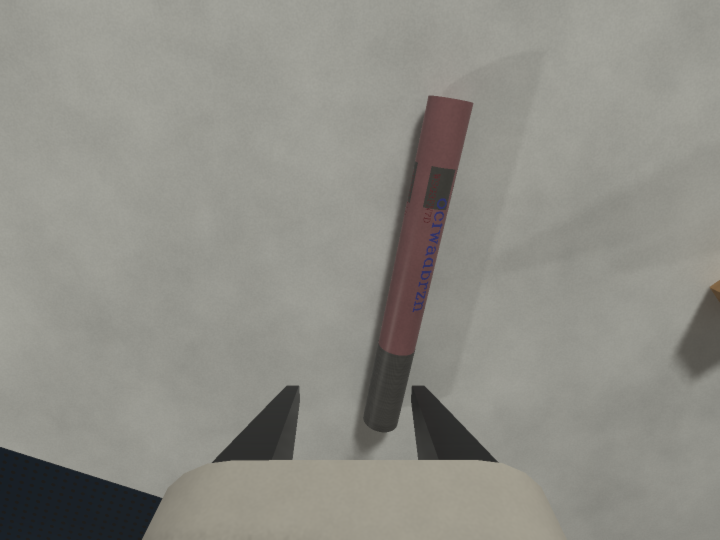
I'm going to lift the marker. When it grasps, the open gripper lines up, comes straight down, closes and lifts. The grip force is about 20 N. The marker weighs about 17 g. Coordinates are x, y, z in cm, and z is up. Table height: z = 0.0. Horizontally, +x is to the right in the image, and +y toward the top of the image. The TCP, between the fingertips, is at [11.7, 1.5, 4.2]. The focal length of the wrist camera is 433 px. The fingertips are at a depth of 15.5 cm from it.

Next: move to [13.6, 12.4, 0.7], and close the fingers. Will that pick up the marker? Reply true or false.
false

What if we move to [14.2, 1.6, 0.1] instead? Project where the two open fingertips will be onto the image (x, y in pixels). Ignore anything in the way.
[368, 333] and [457, 333]

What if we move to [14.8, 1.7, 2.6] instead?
[383, 364] and [485, 364]

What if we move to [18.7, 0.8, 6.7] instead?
[517, 462] and [644, 462]

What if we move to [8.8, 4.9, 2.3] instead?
[223, 285] and [331, 285]

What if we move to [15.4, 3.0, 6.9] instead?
[414, 408] and [553, 408]

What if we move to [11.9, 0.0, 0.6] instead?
[316, 371] and [405, 371]

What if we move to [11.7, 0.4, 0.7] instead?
[310, 366] and [400, 366]
